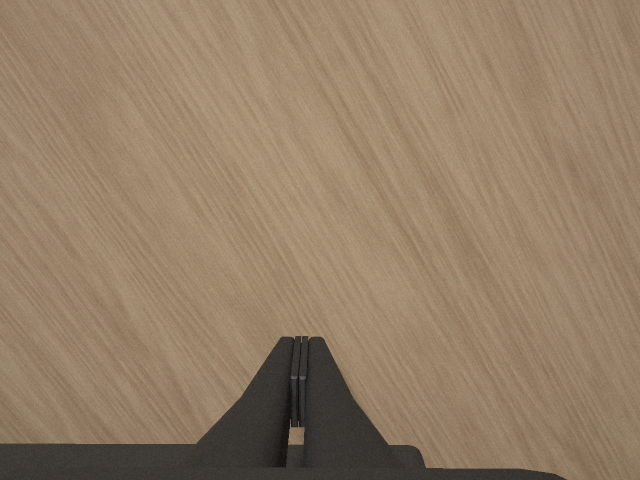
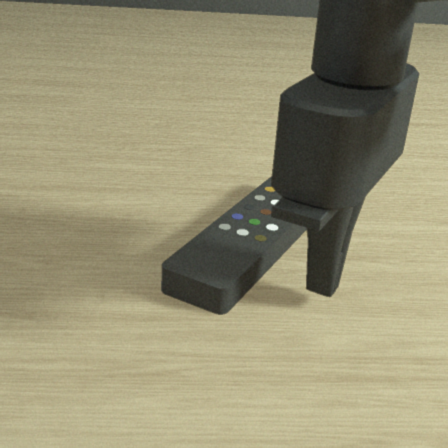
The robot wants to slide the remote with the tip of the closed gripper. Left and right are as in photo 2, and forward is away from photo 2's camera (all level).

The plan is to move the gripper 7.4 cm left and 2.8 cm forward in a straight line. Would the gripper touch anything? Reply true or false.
true
